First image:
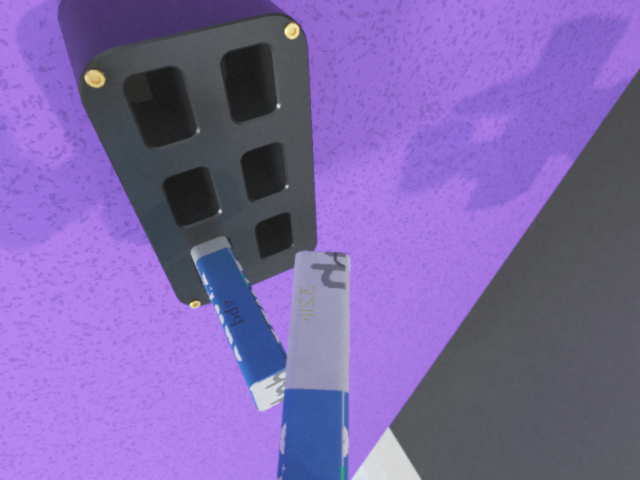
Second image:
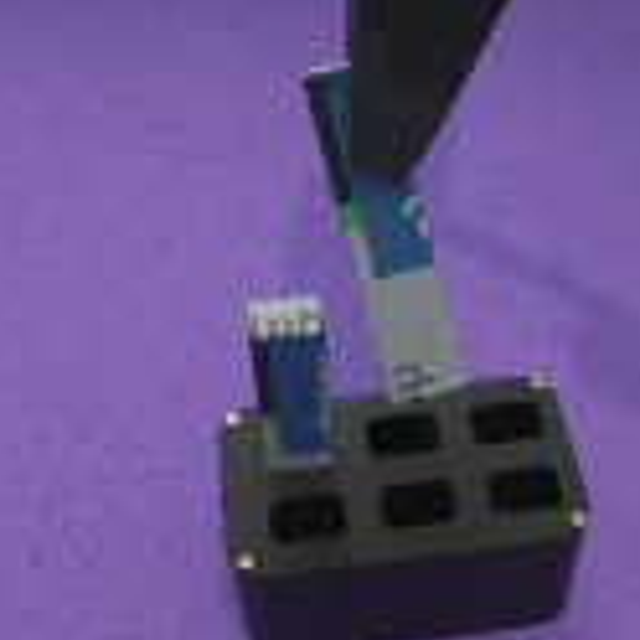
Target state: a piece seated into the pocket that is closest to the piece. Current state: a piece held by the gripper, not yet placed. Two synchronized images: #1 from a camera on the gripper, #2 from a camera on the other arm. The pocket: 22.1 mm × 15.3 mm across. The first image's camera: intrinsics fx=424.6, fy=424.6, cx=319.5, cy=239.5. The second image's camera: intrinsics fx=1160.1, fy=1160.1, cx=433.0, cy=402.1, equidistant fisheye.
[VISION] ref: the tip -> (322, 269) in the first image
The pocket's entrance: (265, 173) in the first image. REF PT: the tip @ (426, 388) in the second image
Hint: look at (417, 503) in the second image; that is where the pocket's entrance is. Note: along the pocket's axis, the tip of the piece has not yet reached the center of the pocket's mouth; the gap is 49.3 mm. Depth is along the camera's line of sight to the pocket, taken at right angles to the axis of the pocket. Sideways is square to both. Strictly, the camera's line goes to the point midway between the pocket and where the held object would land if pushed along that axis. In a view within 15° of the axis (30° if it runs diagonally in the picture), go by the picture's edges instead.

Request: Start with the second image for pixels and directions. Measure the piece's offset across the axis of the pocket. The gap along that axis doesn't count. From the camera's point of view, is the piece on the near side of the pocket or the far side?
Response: The far side.
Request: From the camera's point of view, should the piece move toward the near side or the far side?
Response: Toward the near side.
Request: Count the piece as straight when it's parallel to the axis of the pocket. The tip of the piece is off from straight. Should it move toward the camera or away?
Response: away
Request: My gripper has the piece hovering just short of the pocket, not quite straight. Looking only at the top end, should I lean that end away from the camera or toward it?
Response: Toward the camera.
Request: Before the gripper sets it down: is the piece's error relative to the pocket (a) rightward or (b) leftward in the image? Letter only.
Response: a
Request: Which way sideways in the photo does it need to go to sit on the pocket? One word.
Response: left
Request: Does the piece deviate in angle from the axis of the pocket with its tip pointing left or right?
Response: Right
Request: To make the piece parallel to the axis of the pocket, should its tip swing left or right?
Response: Left
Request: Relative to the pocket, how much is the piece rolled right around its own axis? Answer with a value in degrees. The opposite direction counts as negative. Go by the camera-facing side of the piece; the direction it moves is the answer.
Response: 0.0
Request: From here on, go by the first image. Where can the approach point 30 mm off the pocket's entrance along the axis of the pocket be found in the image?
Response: (303, 227)
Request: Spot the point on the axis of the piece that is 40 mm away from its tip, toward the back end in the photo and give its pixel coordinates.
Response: (315, 424)
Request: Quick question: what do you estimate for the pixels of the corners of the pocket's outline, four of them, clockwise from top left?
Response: (240, 154), (282, 141), (288, 190), (250, 203)
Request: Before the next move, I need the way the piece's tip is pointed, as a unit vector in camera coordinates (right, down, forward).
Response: [0.04, -0.85, 0.53]
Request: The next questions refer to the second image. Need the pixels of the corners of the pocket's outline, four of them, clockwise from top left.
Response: (377, 487), (448, 478), (458, 519), (384, 528)
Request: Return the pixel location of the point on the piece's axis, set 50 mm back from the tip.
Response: (380, 211)
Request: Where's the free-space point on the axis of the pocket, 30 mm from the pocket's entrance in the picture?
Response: (418, 443)
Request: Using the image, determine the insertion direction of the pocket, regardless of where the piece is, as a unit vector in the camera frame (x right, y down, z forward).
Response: [-0.03, 0.63, 0.78]
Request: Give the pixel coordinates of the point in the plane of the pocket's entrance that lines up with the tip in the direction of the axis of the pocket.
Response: (422, 492)
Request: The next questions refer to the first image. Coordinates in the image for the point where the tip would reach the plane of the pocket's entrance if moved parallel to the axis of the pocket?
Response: (255, 172)
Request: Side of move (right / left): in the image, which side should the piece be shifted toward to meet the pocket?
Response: Right
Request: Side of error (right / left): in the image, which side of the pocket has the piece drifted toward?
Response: Left
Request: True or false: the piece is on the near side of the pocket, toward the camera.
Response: True
